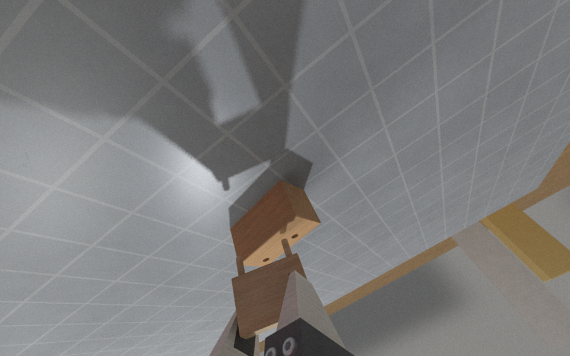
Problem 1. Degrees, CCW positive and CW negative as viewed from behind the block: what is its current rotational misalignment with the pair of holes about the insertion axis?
-32.6°
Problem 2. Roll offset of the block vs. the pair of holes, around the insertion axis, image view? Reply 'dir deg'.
cw 32.6
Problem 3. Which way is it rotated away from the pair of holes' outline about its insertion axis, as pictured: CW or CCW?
CW
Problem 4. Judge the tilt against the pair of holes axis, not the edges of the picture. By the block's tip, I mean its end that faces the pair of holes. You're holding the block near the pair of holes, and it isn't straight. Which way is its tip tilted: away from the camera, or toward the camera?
away
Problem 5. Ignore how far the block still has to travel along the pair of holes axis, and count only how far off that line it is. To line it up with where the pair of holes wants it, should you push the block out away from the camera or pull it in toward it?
Push out
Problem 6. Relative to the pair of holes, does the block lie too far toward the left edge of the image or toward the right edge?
It lies too far toward the left edge.
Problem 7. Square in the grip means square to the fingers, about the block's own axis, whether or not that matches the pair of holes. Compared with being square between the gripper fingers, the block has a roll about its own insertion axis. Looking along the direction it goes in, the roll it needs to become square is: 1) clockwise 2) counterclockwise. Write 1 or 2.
2
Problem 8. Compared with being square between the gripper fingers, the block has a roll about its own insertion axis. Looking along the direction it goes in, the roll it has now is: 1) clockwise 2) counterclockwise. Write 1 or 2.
1
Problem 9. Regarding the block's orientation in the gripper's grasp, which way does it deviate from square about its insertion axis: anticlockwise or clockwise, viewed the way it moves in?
Clockwise
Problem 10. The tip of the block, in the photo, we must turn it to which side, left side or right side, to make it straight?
left
